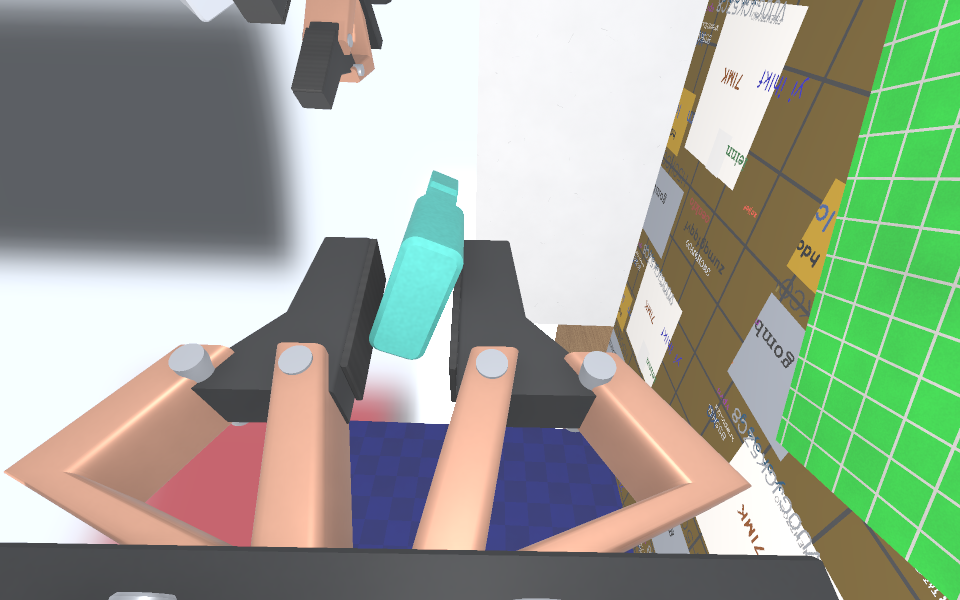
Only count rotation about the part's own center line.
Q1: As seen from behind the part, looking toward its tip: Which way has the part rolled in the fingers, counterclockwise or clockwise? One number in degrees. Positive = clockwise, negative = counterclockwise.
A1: 21
